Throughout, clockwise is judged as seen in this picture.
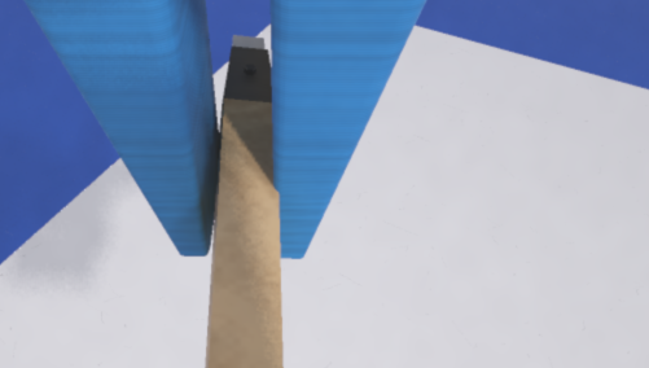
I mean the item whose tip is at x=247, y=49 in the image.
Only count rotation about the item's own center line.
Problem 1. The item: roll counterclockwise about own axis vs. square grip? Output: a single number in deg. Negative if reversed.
-8.1
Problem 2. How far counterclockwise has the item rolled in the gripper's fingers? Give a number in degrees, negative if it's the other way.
-8.1
